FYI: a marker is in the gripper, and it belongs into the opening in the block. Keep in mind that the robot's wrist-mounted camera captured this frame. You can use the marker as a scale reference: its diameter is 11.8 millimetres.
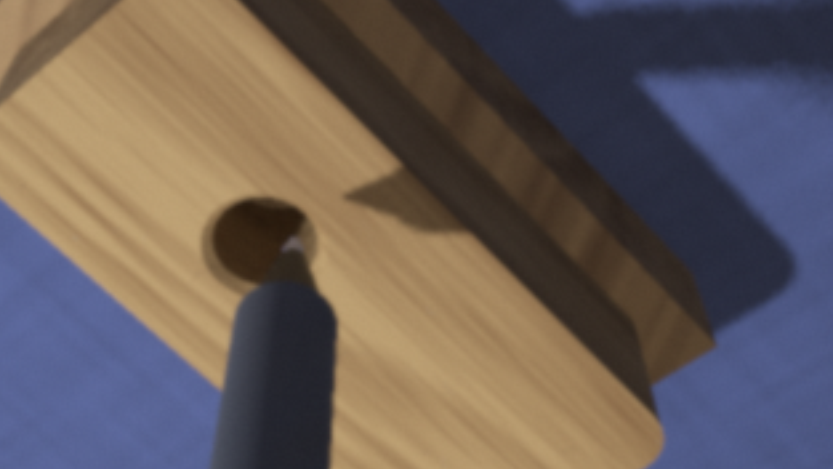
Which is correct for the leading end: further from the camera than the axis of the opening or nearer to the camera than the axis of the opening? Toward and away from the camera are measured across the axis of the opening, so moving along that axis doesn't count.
Nearer
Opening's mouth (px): [264, 247]
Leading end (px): [294, 241]
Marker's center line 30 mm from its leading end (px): [276, 408]
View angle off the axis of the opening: 35°
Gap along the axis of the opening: 9.8 mm
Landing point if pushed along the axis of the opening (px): [299, 197]
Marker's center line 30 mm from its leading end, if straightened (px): [276, 408]
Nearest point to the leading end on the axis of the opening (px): [257, 292]
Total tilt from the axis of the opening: 0°
